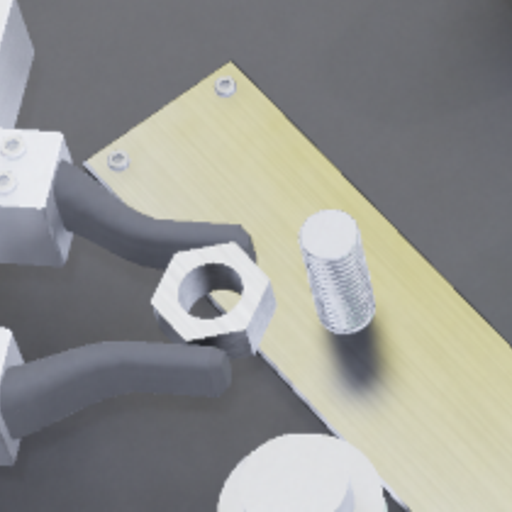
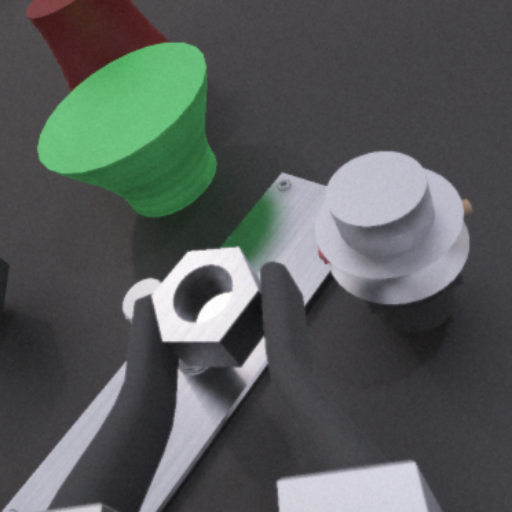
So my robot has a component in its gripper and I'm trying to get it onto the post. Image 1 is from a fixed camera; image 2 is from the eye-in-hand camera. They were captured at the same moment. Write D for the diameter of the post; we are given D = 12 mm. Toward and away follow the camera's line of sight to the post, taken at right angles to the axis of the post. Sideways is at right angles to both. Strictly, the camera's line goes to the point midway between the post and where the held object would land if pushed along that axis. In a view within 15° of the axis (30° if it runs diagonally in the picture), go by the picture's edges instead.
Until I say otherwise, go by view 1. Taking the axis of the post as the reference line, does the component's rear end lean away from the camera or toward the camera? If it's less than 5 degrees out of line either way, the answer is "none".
none

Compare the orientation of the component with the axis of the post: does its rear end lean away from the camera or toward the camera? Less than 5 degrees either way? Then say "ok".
ok

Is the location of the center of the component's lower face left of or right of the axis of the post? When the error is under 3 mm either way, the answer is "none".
Left

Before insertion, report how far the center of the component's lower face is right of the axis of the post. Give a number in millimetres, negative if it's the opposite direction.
-24.0

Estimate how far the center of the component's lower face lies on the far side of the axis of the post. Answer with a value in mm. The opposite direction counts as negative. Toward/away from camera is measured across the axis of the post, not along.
-15.9

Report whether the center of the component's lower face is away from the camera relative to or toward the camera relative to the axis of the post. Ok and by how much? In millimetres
15.9 mm toward

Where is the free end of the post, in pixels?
x=328, y=233

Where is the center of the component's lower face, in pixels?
x=218, y=318

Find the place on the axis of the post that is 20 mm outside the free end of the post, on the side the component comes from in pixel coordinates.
x=315, y=178

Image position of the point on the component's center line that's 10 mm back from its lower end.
x=210, y=291

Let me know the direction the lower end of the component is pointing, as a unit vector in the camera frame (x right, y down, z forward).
[0.00, 0.59, 0.81]

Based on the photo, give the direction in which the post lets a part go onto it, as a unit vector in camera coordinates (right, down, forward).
[-0.01, 0.59, 0.81]

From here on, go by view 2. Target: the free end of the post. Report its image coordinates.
x=142, y=298

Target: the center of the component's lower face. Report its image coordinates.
x=224, y=320

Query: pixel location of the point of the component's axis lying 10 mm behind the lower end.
x=202, y=293

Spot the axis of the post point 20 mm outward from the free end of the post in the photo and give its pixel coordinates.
x=96, y=248

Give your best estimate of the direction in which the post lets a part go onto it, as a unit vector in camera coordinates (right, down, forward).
[0.42, 0.66, 0.62]

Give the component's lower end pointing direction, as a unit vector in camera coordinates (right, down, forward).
[0.43, 0.66, 0.62]

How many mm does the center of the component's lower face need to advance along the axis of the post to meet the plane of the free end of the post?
6.6 mm

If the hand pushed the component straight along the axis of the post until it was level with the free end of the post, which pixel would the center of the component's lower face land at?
x=237, y=336

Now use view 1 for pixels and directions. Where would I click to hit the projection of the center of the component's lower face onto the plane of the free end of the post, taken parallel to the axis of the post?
x=224, y=335
